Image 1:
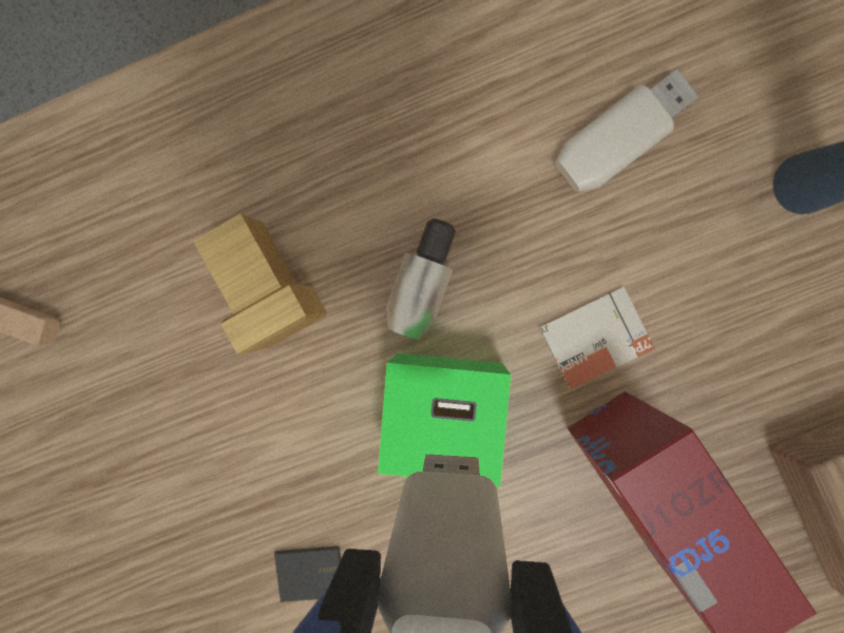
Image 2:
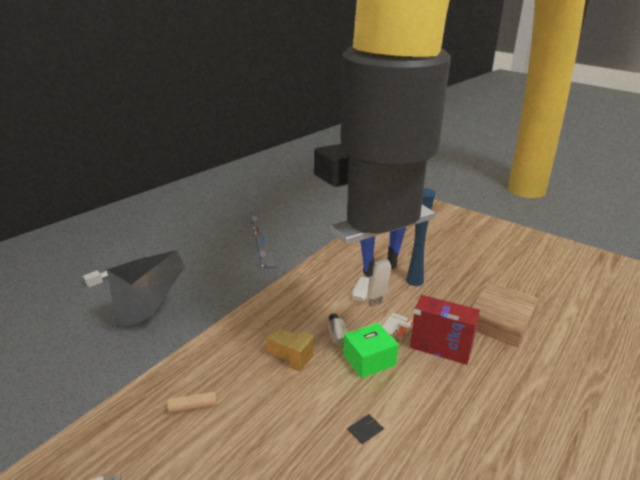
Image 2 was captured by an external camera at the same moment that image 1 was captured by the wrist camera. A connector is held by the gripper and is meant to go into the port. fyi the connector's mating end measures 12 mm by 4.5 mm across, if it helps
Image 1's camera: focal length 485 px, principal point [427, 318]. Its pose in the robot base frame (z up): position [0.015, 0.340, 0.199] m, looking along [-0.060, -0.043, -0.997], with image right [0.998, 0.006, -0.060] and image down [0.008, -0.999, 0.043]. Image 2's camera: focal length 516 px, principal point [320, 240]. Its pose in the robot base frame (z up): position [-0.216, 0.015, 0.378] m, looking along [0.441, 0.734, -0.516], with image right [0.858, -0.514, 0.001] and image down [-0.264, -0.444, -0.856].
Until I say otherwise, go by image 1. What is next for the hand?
Tilt the connector's back end 7 degrees toward the top of the picture, pivoting on its tip. Twist it 3 degrees clockwise, as seen from its back end. Shift the connector 0.33 cm toward the top of the picture. Then push it straight in.

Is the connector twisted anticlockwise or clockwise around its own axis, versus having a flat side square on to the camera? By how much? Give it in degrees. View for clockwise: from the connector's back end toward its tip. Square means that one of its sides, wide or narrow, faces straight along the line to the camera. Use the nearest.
Anticlockwise, 1 degree
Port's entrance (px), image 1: [453, 409]
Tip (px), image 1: [451, 464]
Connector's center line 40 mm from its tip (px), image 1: [444, 591]
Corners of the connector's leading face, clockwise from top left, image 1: [425, 453], [478, 456], [477, 475], [424, 472]
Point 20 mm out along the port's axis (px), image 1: [453, 427]
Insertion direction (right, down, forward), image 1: [0.06, -0.04, 1.00]
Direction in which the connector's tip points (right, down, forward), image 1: [0.07, -0.16, 0.98]
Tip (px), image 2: [375, 303]
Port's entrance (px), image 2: [370, 335]
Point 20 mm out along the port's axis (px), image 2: [371, 318]
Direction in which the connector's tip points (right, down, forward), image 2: [-0.05, 0.79, 0.61]
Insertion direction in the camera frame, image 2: [0.00, 0.86, 0.52]
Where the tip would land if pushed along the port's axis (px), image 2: [372, 337]
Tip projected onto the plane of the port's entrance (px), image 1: [453, 420]

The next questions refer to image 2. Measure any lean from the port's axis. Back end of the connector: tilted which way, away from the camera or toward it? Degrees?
Toward the camera, 6°

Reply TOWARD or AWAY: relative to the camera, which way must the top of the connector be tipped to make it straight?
AWAY
